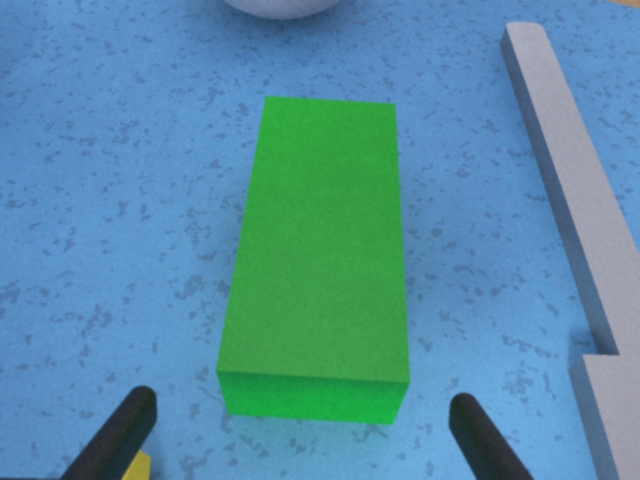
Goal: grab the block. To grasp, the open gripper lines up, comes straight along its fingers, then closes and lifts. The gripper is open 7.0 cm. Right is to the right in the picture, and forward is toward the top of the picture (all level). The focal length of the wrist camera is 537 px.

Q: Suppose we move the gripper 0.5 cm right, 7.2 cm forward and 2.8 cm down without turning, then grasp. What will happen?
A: It's held firmly, and lifts cleanly.

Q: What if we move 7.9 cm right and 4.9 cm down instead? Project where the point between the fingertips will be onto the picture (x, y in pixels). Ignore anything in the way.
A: (549, 466)

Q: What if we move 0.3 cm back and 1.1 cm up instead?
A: (304, 403)

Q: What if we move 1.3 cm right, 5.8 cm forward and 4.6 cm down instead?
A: (338, 301)

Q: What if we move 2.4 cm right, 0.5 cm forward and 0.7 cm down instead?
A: (398, 402)

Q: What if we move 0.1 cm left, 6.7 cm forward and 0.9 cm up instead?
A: (304, 181)

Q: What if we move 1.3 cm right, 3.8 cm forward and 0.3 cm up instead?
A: (350, 274)

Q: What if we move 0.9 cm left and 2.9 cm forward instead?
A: (273, 303)
